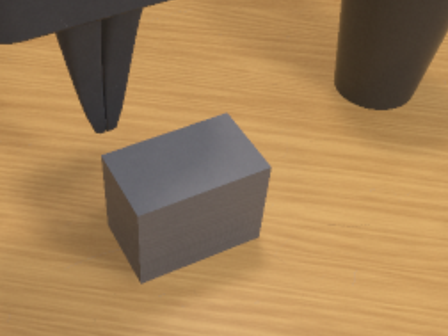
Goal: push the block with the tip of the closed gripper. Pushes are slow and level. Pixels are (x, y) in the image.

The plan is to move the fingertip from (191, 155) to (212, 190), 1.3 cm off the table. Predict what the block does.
It slides, and turns clockwise by about 15° (seen from above).
